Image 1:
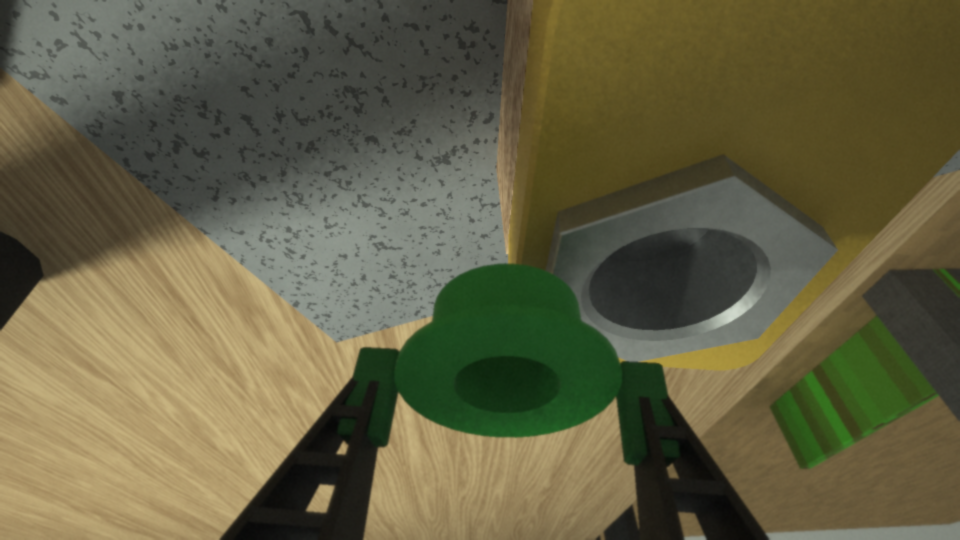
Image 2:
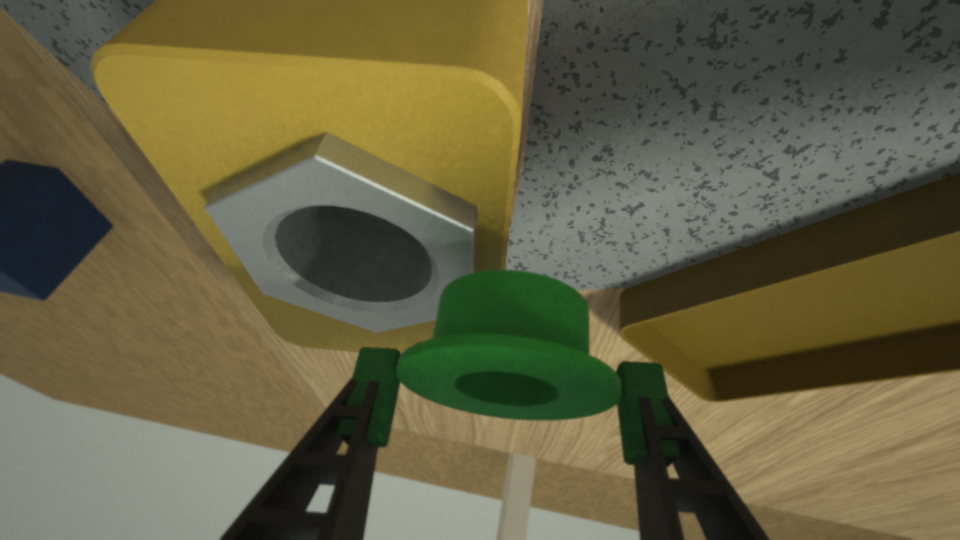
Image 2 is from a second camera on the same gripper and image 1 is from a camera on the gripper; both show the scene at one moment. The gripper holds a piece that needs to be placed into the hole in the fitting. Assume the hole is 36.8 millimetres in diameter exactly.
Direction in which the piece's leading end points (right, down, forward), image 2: [0.12, -0.84, 0.53]
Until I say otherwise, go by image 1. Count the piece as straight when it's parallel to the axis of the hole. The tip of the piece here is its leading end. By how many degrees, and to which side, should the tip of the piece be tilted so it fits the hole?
3° to the right
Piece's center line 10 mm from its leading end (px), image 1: (506, 353)
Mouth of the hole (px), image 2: (353, 267)
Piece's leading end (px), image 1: (505, 315)
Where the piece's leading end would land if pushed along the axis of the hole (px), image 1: (506, 286)
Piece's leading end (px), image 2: (513, 309)
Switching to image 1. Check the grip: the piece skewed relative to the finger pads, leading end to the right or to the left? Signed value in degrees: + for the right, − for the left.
-3
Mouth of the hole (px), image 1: (670, 292)
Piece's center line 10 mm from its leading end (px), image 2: (509, 352)
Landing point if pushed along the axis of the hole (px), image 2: (514, 277)
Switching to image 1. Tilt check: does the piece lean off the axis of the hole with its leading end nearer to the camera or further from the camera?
Further
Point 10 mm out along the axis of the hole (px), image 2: (341, 303)
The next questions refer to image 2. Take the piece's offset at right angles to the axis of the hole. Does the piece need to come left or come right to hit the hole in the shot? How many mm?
Left, 37.1 mm
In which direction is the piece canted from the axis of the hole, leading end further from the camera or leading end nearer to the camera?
Nearer
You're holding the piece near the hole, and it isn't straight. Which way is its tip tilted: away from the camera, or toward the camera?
toward
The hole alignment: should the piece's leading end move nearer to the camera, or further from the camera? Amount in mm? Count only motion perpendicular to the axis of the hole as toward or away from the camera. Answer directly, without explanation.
7.9 mm further
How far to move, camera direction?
7.9 mm away from the camera.
